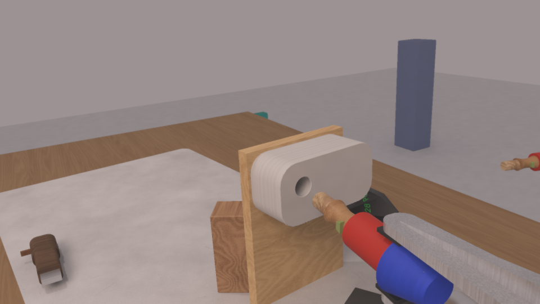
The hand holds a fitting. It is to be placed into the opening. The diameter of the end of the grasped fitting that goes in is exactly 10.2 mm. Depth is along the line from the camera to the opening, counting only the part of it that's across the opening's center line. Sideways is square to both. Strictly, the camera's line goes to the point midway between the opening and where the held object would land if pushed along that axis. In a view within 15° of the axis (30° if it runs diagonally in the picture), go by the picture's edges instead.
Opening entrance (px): (303, 186)
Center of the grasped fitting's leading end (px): (319, 199)
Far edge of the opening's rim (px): (310, 189)
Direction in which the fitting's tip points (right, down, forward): [-0.42, -0.31, 0.85]
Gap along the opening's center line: 8.9 mm
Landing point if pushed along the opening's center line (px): (309, 195)

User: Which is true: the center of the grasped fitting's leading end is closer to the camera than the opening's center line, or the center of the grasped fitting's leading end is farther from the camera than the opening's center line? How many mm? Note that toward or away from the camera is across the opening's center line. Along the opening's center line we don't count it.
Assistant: Farther, 6.9 mm

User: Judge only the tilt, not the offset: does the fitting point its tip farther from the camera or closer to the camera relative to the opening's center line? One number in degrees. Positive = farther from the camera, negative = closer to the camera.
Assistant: 8.1

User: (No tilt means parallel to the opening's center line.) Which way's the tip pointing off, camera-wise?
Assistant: Away from the camera.

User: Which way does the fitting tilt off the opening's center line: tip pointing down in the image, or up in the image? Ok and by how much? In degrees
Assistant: Up, 8.9 deg
